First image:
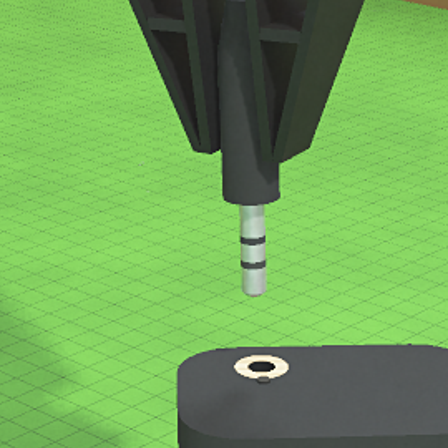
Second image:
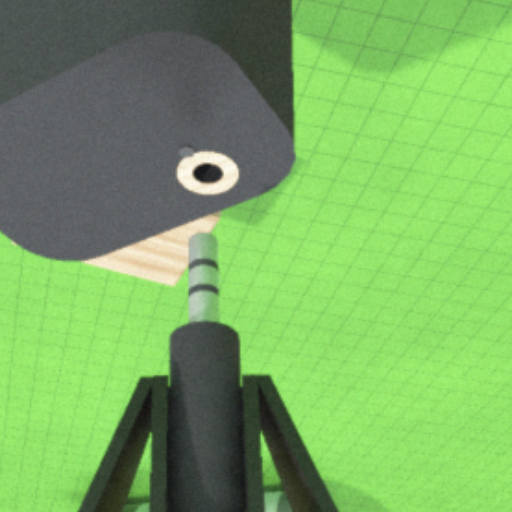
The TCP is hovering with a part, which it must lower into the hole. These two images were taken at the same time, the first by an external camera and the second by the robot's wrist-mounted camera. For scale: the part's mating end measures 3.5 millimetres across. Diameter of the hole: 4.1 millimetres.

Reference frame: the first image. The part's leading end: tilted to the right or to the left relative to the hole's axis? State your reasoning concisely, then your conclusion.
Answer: Leading end at (254, 293)
30 mm back along its center line: (247, 79)
If it were straight, that would be at (254, 82)
The difference has a component of 6.8 px to the left
At about 7.58 px/mm, that's 6.8 / 7.58 = 0.9 mm
Its back end leans asin(0.9 / 30) = 2° that way, so its leading end points to the right
Final answer: right
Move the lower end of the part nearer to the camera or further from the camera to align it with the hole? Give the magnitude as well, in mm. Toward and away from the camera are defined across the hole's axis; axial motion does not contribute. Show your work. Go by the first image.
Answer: The first image: leading end at (254, 293), hole at (261, 367)
The second image: leading end at (202, 237), hole at (207, 173)
Let g be the gap along the axis, d the offset away from the first image's camera, and s the offset to the right in the first image
s ≈ -1.1 mm
In the first image it looks 10.3 mm out along the axis: 0.91 g + 0.42 d = 10.3
In the second image it looks -0.3 mm across the axis (right is positive): 0.51 d - 0.86 s = -0.3
Solving: g = 12.4 mm, d = -2.4 mm
Final answer: 2.4 mm further
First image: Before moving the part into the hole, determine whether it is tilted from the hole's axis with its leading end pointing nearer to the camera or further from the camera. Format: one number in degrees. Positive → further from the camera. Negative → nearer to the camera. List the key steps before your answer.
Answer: Leading end at (254, 293)
30 mm back along its center line: (247, 79)
If it were straight, that would be at (254, 82)
The difference has a component of 2.6 px further from the camera
At about 2.05 px/mm, that's 2.6 / 2.05 = 1.3 mm
Its back end leans asin(1.3 / 30) = 2° that way, so its leading end points nearer to the camera
Final answer: -2
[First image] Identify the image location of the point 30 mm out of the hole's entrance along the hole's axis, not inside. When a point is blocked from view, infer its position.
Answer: (262, 167)
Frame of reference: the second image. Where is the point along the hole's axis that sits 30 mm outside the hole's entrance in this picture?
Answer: (199, 377)
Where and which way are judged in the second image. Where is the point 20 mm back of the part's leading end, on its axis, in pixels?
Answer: (205, 387)
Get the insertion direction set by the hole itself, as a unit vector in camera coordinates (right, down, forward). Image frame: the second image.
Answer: [0.03, -0.85, 0.52]
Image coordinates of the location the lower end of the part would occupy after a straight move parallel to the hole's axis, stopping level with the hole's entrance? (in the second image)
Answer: (206, 159)
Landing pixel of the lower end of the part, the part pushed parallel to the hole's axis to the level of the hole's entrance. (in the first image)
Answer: (254, 373)
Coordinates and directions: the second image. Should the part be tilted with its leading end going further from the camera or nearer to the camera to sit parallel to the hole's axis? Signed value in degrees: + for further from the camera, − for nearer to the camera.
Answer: +1
